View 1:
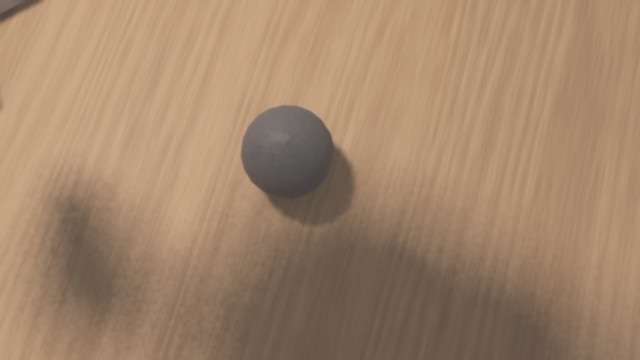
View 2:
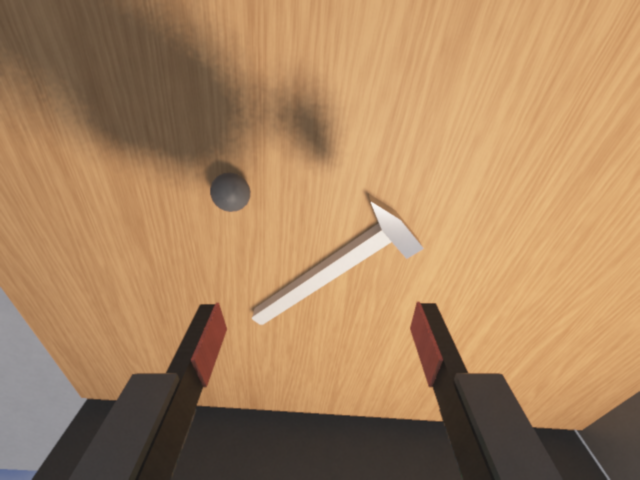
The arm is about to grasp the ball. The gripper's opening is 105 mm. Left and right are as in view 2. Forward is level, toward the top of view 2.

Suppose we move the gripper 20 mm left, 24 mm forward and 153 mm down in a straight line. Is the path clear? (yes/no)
no
